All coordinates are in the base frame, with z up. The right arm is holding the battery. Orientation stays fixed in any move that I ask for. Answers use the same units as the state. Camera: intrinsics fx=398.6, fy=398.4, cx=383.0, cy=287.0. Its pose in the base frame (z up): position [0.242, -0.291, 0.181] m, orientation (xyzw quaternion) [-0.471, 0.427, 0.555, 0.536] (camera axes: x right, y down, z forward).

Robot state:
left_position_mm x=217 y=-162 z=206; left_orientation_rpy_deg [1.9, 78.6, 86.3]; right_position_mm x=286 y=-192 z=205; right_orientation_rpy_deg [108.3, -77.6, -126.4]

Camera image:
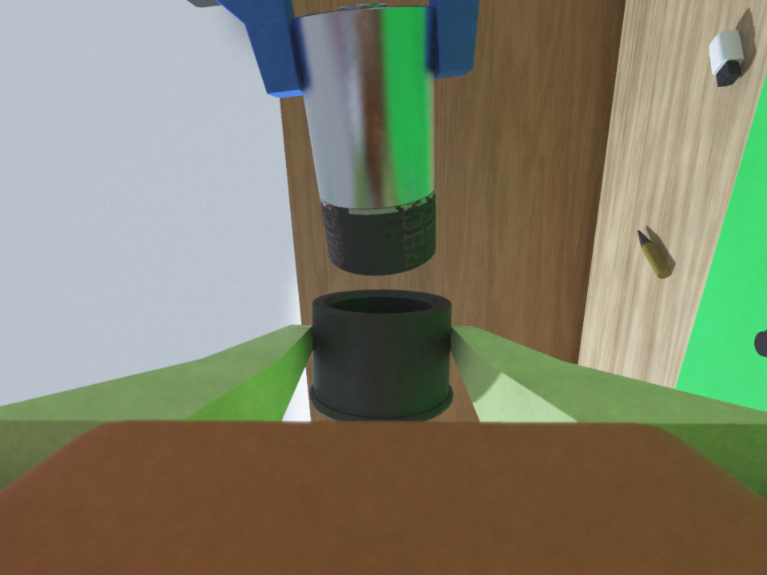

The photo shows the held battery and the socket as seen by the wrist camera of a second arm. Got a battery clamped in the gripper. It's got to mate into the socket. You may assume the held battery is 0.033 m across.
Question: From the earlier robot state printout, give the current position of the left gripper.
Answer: x=217 y=-162 z=206
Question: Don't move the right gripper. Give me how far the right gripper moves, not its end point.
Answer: x=0 y=0 z=0
